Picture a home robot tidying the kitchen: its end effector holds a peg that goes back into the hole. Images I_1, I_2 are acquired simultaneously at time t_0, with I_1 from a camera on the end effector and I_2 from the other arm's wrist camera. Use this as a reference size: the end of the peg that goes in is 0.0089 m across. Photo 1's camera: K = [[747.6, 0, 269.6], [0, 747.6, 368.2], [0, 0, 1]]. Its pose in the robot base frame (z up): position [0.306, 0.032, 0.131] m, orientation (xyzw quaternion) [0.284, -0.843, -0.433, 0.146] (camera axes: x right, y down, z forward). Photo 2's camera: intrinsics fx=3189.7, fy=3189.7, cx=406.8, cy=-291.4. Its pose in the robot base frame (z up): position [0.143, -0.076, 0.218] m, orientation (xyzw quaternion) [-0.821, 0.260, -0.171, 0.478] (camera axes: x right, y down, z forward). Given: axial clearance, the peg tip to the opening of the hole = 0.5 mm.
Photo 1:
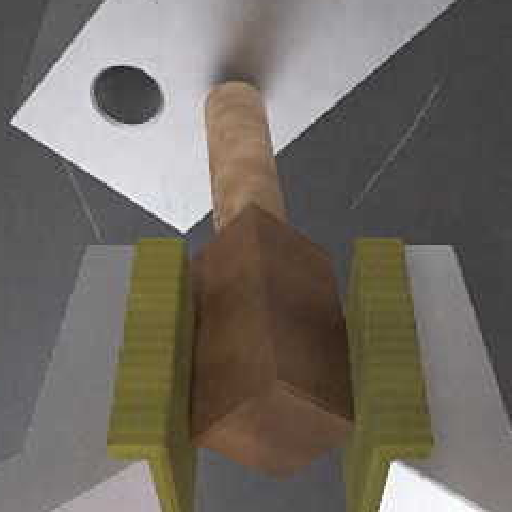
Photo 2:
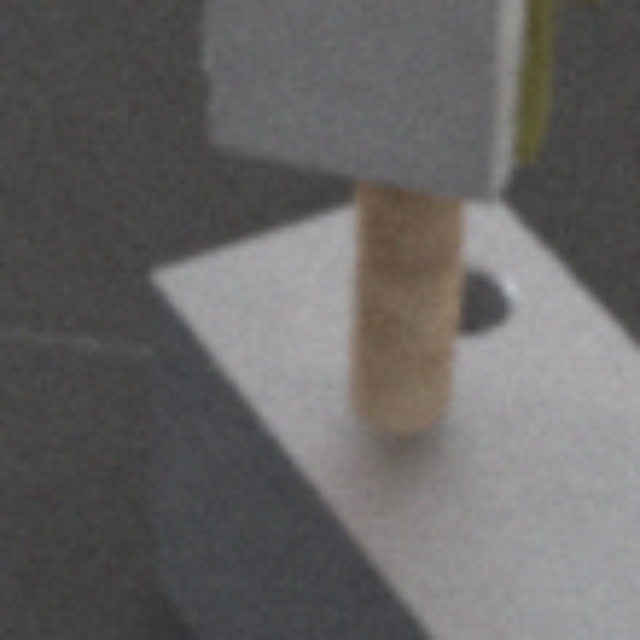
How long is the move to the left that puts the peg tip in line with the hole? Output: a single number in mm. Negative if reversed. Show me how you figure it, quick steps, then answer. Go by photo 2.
Tip at [399, 402], hole at [457, 297]
Gap along the axis ≈ 0.5 mm
Pushed straight in, it lands at [399, 407]
Its miss has a component of 52.7 px to the left
Scale that way ≈ 11.58 px/mm
Offset = 52.7 / 11.58 = 4.6 mm
=> -4.6
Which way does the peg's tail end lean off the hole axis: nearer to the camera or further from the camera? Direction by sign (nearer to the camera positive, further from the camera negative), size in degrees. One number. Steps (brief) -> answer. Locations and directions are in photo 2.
If it were straight, the peg would be seen about 49° from end-on
It's seen about 42° from end-on
Its tail end leans 49 - 42 = 7° nearer to the camera, so its tip points further from the camera
=> 7
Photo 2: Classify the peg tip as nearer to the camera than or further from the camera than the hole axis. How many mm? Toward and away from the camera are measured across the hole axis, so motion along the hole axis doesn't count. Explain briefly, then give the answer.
Photo 2: tip at [399, 402], hole at [457, 297]
Photo 1: tip at [233, 105], hole at [127, 98]
Let g be the gap along the axis, d the offset away from photo 2's camera, and s the offset to the right in photo 2
s ≈ -4.6 mm
In photo 2 it looks -8.9 mm out along the axis: 0.77 g + 0.63 d + 0.01 s = -8.9
In photo 1 it looks 14.9 mm across the axis (right is positive): -0.85 d - 0.53 s = 14.9
Solving: g = 0.5 mm, d = -14.7 mm
=> nearer, 14.7 mm
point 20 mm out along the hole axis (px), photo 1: [110, 191]
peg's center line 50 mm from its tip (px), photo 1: [271, 376]
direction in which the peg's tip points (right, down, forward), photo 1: [-0.11, -0.78, 0.61]
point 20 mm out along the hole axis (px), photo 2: [466, 113]
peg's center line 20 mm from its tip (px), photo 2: [409, 232]
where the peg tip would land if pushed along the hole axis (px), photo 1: [233, 102]
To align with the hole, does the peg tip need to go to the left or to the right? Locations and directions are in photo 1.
left
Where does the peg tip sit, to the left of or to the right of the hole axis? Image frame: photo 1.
right
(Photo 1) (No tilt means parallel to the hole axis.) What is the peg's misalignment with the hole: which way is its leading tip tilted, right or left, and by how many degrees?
Left, 6 degrees
